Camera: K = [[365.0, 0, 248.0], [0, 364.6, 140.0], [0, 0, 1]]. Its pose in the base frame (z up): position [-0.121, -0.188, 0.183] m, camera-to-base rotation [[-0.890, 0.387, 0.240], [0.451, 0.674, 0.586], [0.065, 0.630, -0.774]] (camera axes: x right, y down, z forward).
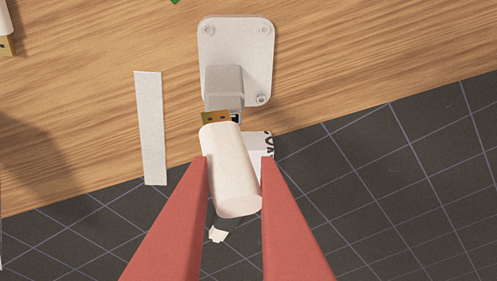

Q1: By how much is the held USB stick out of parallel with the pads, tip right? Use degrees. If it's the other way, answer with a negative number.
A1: -13
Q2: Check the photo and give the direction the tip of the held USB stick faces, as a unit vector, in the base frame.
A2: [0.14, -0.08, -0.99]
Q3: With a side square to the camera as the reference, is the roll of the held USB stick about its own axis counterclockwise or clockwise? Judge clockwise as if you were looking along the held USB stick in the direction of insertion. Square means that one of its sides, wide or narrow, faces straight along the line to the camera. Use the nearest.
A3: clockwise
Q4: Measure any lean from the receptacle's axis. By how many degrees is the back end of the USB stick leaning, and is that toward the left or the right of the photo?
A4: 10°, toward the right.
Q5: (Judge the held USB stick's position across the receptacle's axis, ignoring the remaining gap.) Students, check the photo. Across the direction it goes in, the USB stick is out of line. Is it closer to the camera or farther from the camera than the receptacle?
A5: Closer
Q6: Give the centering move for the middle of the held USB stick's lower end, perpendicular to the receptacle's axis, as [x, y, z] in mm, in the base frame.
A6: [-0.4, 8.7, 0.0]
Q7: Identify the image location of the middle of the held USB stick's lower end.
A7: (214, 114)
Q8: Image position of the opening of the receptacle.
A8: (225, 118)
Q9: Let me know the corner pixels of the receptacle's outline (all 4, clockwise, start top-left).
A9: (210, 114), (238, 113), (238, 123), (211, 123)
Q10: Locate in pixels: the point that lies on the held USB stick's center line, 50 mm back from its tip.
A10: (238, 201)
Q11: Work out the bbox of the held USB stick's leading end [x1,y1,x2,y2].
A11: [200, 108, 228, 120]
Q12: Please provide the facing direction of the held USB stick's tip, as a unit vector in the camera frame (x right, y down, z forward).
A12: [-0.23, -0.62, 0.75]
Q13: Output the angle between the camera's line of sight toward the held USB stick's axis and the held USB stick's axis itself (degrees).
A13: 36°
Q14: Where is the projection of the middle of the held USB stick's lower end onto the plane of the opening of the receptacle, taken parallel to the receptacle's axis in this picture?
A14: (214, 105)
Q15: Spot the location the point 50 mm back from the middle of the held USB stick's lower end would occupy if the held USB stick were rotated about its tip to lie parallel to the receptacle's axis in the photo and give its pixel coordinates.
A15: (213, 203)
